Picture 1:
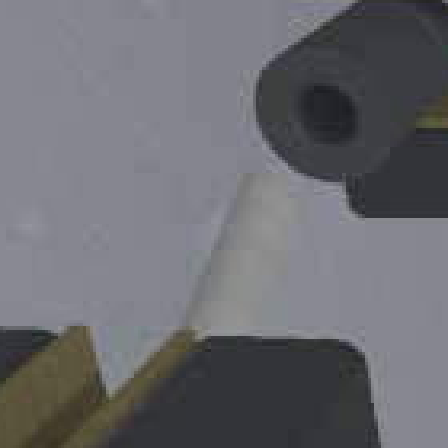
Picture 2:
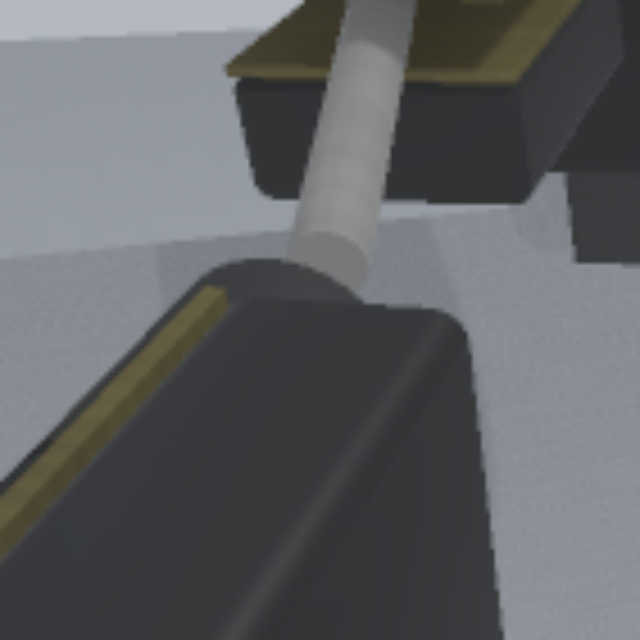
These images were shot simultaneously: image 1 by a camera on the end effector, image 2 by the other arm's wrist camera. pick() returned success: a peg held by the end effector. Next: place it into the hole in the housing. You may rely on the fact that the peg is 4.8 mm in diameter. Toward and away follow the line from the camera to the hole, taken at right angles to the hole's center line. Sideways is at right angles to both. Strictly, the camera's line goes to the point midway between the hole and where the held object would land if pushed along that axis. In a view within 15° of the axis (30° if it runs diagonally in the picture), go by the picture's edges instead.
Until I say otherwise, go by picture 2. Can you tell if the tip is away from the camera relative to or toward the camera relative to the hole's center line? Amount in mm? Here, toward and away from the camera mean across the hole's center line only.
away, 1.8 mm
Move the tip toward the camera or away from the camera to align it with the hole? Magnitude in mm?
toward, 1.8 mm
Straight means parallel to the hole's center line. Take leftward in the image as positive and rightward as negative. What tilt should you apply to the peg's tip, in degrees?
14°
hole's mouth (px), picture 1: (324, 116)
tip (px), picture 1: (271, 192)
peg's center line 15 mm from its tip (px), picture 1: (228, 306)
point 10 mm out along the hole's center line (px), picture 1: (282, 153)
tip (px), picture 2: (326, 266)
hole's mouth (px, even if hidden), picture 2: (286, 360)
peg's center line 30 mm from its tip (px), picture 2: (372, 51)
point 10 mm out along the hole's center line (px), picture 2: (349, 281)
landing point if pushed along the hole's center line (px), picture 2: (244, 364)
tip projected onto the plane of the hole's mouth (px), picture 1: (325, 143)
